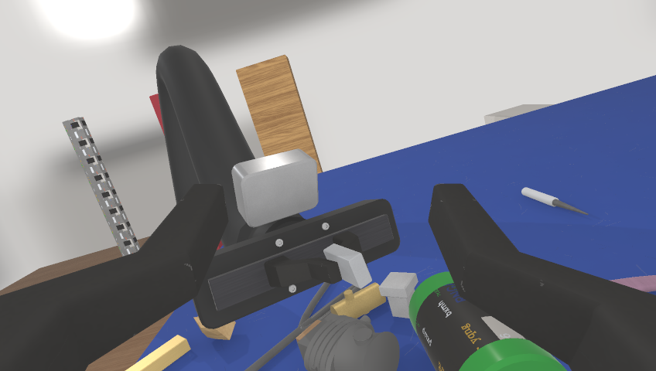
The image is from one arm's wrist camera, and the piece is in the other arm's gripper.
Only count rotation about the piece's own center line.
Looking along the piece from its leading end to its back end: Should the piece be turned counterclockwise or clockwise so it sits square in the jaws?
Clockwise
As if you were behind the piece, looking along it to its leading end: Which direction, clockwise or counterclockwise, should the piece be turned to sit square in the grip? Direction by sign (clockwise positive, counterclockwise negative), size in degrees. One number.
-10
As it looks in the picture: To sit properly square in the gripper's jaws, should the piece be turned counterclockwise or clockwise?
Clockwise
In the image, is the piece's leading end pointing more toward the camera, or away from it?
Toward
